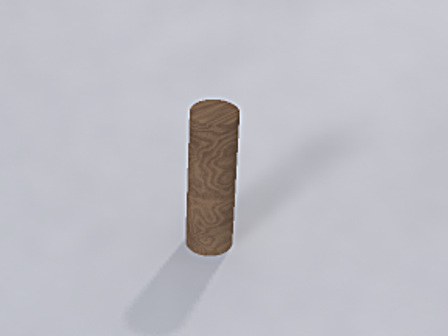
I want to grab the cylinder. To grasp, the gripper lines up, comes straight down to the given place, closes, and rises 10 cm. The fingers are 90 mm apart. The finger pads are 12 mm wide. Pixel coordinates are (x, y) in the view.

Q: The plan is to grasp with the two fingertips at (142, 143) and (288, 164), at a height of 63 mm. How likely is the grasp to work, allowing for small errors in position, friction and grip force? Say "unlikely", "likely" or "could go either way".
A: likely
